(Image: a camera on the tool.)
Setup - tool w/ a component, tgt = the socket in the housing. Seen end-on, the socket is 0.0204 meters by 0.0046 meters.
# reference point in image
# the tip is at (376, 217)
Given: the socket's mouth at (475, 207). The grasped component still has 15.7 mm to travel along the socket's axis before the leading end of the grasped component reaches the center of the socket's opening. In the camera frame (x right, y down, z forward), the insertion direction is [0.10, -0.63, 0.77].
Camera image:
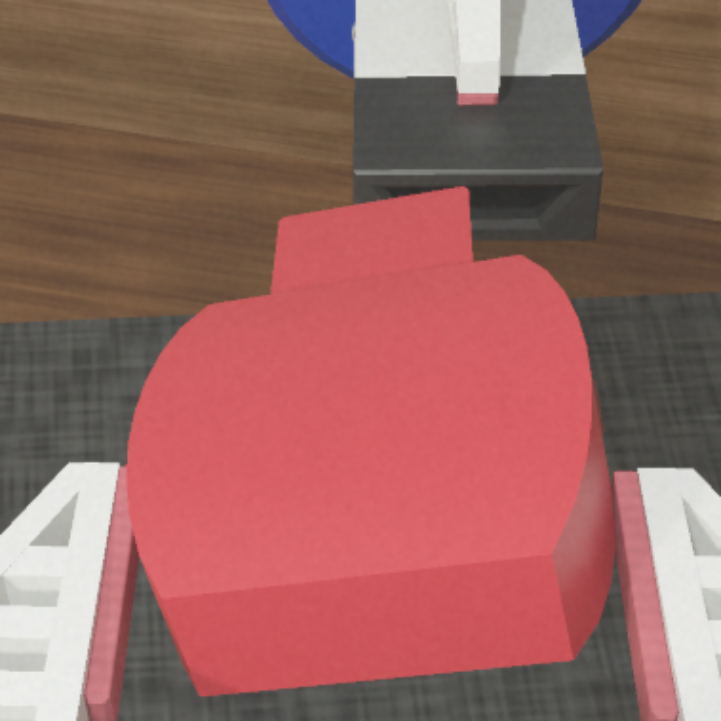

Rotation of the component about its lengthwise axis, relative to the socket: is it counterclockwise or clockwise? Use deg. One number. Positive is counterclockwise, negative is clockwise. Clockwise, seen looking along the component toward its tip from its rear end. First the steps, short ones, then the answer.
Across its tip, its midline runs from (293, 231) to (461, 203)
Matched to the socket, that would run from (291, 216) to (462, 217)
So it's rolled about 12° counterclockwise
Answer: 12

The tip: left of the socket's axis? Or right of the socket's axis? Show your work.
Tip at (376, 217), socket at (475, 207)
Gap along the axis ≈ 15.7 mm
Pushed straight in, it lands at (376, 130)
Its miss has a component of 95.6 px left
Scale that way ≈ 9.13 px/mm
Offset = 95.6 / 9.13 = 10.5 mm
Answer: left

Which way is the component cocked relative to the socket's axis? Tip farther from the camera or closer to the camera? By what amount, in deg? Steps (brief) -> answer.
If it were straight, the component would be seen about 37° from end-on
It's seen about 33° from end-on
Its rear end leans 37 - 33 = 4° closer to the camera, so its tip points farther from the camera
Answer: 4° farther

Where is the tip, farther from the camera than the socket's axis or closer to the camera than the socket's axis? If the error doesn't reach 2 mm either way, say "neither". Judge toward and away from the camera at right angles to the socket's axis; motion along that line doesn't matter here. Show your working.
Tip at (376, 217), socket at (475, 207)
Gap along the axis ≈ 15.7 mm
Pushed straight in, it lands at (376, 130)
Its miss has a component of 81.8 px closer to the camera
Scale that way ≈ 7.35 px/mm
Offset = 81.8 / 7.35 = 11.1 mm
Answer: closer

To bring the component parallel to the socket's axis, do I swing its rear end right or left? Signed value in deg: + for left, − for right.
-1

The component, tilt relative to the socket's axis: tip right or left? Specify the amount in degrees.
1° right

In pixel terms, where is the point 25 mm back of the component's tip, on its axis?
(372, 369)

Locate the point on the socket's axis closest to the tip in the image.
(482, 297)

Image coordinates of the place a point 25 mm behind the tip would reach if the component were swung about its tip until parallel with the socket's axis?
(376, 385)
